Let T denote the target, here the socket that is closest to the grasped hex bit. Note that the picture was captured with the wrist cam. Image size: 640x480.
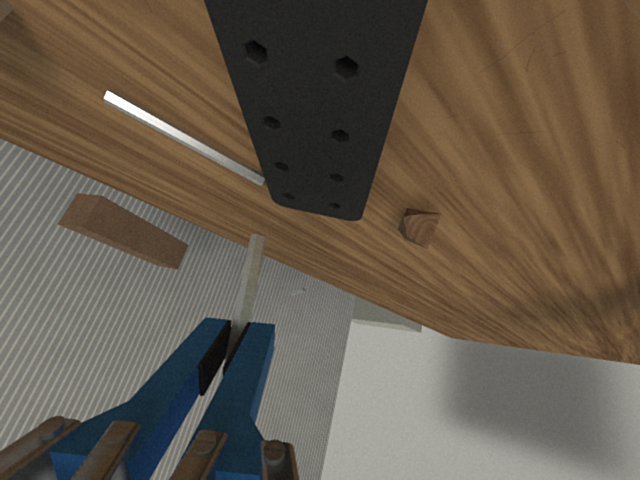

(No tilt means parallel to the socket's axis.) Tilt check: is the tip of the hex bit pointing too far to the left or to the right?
left
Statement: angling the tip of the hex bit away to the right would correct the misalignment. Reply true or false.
true
